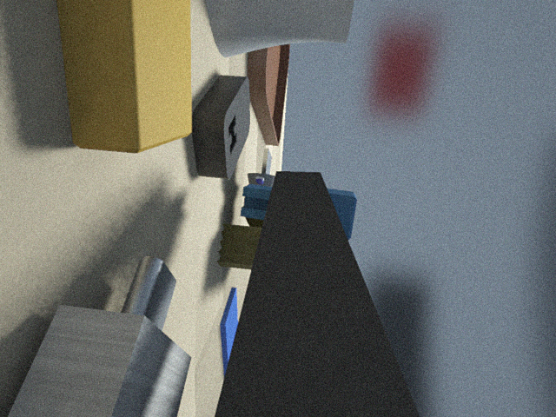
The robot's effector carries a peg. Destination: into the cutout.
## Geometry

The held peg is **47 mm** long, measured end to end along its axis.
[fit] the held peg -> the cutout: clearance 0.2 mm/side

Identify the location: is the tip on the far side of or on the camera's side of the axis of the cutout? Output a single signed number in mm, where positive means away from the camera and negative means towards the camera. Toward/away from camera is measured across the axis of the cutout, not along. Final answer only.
-3.2
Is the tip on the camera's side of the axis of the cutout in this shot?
yes
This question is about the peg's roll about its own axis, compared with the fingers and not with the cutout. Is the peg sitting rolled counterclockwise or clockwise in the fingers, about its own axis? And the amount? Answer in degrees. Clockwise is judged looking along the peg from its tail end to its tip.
29° clockwise
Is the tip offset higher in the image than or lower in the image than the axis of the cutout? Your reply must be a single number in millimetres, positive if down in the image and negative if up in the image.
27.7
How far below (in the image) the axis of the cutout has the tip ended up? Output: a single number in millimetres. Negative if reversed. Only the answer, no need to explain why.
27.7
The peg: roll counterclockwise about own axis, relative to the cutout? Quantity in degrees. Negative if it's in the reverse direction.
-29
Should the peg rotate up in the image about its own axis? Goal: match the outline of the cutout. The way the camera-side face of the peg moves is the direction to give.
no
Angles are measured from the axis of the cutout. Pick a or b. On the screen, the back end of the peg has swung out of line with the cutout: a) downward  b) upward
a
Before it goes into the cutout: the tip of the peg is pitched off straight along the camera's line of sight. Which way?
Away from the lens
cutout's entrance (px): x=232, y=134
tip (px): x=245, y=199
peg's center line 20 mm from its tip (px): x=290, y=206
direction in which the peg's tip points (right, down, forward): [-0.98, -0.14, 0.14]
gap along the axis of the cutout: 8.5 mm
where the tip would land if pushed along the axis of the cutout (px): x=226, y=197
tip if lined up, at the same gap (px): x=251, y=136
